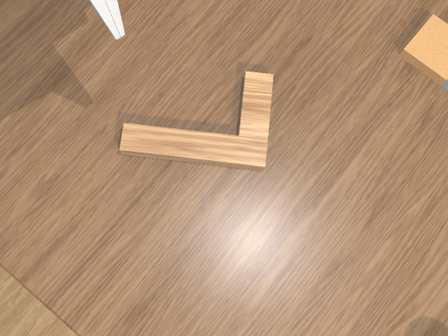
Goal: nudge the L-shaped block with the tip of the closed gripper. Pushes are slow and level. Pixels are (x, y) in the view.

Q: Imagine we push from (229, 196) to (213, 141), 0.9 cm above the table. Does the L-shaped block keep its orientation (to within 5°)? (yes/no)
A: yes
